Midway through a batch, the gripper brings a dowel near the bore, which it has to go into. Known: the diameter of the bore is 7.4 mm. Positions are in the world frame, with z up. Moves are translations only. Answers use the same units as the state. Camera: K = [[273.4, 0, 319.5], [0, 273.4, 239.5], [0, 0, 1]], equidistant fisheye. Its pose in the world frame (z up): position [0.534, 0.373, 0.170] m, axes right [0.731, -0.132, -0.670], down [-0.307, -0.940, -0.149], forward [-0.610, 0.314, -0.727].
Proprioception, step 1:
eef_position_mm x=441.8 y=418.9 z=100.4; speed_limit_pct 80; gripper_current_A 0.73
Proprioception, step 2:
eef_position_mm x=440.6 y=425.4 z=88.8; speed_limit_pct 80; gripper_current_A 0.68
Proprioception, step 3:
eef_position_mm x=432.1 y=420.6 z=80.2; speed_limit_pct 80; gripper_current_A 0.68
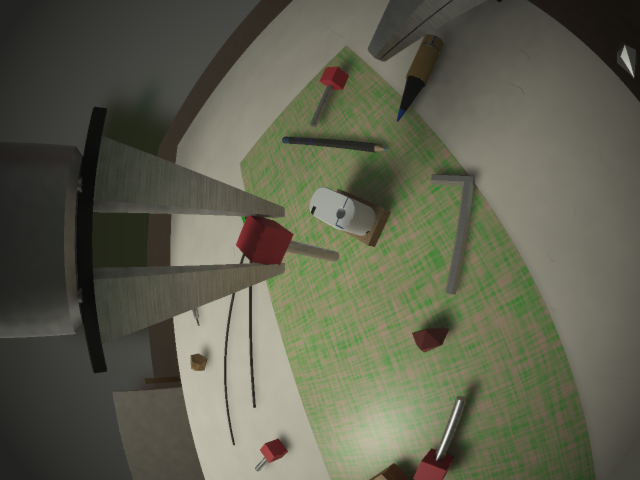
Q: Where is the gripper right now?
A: x=432.1 y=420.6 z=80.2

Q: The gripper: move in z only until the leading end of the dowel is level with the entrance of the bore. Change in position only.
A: x=0.0 y=0.0 z=-0.3
